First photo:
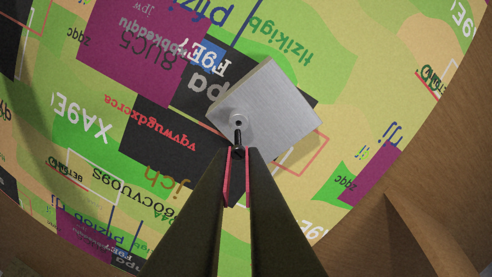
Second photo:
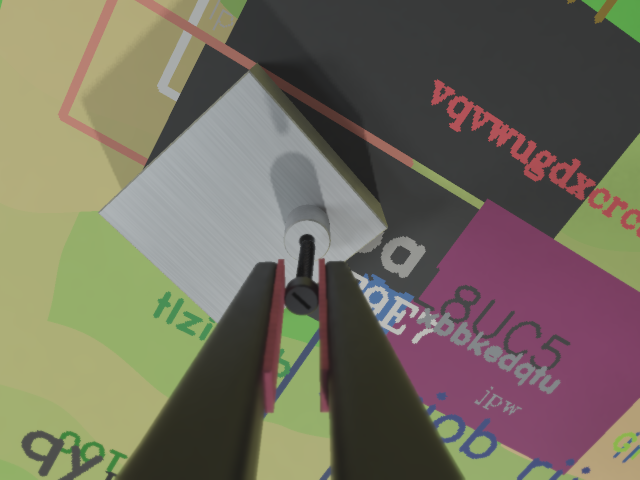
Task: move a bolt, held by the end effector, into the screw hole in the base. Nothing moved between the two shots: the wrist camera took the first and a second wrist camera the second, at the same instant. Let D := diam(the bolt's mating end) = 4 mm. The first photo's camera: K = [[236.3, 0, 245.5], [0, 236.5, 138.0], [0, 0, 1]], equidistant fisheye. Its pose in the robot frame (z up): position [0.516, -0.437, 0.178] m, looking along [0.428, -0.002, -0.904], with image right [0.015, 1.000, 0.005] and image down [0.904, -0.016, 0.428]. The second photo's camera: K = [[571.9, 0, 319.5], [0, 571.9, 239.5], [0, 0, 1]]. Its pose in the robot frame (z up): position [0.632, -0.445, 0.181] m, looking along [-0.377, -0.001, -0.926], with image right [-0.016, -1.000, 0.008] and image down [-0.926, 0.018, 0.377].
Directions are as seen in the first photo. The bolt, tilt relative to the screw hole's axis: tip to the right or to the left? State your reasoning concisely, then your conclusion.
Tip at [237, 131]
20 mm back along its center line: [238, 146]
If it were straight, that would be at [236, 146]
The difference has a component of 1.3 px to the right
At about 1.84 px/mm, that's 1.3 / 1.84 = 0.7 mm
Its back end leans asin(0.7 / 20) = 2° that way, so its tip points to the left
Answer: Left

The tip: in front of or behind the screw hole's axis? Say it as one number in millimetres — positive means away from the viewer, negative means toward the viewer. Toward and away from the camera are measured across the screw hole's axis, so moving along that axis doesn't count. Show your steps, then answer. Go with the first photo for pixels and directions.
The first photo: tip at [237, 131], screw hole at [238, 123]
The second photo: tip at [307, 246], screw hole at [307, 241]
Let g be the gap along the axis, d the offset away from the first photo's camera, and s the offset to the right in the first photo
s ≈ -0.2 mm
In the first photo it looks 4.9 mm out along the axis: 0.37 g + 0.93 d = 4.9
In the second photo it looks 1.3 mm out along the axis: 0.38 g - 0.92 d - 0.03 s = 1.3
Solving: g = 8.2 mm, d = 2.0 mm
Answer: 2.0
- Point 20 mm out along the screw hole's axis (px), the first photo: [237, 136]
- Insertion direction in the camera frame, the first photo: [-0.01, -0.43, 0.90]
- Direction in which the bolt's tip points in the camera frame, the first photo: [-0.04, -0.42, 0.91]
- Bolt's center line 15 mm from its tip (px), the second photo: [304, 271]
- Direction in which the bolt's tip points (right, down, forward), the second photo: [0.03, -0.38, 0.92]
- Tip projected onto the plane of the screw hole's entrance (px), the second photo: [308, 234]
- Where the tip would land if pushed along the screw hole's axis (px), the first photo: [238, 126]

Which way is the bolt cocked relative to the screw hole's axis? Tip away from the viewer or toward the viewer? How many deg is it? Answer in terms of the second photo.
0°
